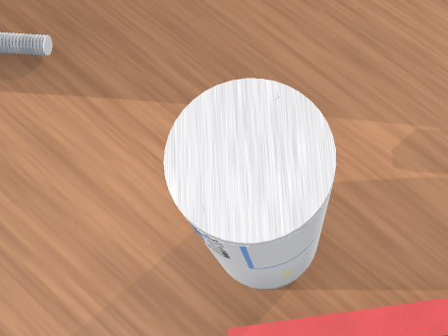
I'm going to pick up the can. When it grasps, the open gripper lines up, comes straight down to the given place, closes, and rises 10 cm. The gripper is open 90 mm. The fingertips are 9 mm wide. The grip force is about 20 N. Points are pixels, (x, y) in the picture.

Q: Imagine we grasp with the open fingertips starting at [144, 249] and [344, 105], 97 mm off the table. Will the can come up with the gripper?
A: Yes.
